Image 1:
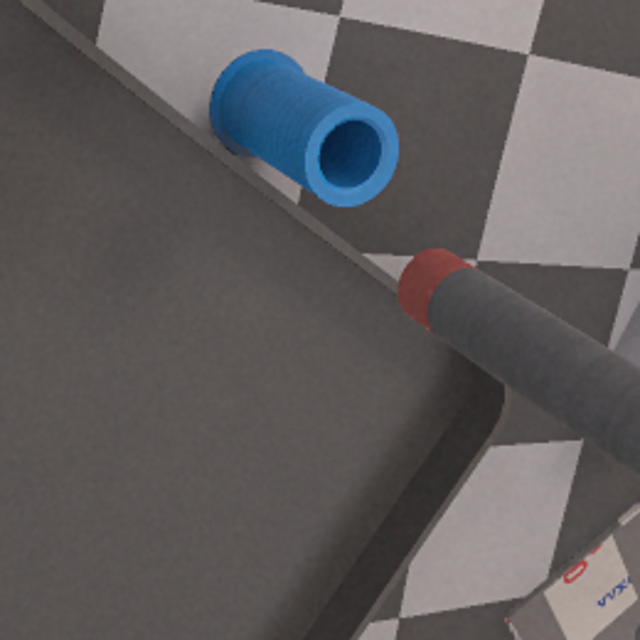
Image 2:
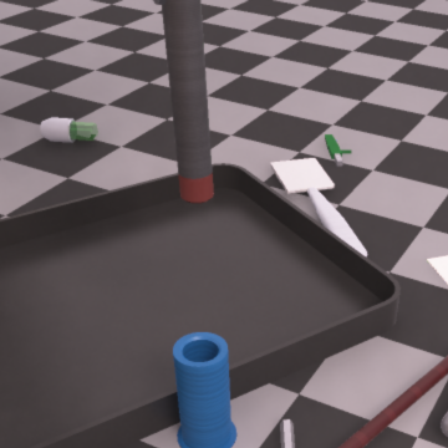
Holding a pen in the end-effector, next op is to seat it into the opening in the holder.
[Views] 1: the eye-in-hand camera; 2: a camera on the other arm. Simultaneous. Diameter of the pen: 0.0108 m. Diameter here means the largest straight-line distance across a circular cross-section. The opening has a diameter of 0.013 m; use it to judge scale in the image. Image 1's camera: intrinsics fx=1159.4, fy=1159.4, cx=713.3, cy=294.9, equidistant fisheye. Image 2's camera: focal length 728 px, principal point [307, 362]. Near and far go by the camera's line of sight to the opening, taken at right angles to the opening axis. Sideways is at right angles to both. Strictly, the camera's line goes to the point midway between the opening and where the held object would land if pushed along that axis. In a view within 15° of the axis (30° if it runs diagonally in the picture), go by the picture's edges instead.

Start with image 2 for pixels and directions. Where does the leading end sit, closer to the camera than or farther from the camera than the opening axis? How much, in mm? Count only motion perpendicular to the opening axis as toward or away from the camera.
15 mm farther
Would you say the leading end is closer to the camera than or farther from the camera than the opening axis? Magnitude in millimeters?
15 mm farther
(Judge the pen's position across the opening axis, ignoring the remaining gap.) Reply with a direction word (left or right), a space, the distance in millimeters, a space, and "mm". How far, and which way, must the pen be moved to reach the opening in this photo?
left 3 mm
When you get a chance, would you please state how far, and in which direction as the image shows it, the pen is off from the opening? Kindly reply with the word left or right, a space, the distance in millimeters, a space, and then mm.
right 3 mm
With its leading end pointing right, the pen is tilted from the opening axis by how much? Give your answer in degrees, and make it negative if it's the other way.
0.7
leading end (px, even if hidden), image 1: [426, 281]
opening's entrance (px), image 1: [352, 155]
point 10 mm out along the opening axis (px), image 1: [378, 170]
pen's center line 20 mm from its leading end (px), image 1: [506, 334]
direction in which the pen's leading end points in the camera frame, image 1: [-0.70, -0.35, 0.63]
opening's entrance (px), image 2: [200, 348]
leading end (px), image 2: [197, 197]
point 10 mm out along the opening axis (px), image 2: [198, 326]
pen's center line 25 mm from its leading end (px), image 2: [191, 122]
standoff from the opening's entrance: 52 mm
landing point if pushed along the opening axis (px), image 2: [205, 323]
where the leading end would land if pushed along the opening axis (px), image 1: [279, 182]
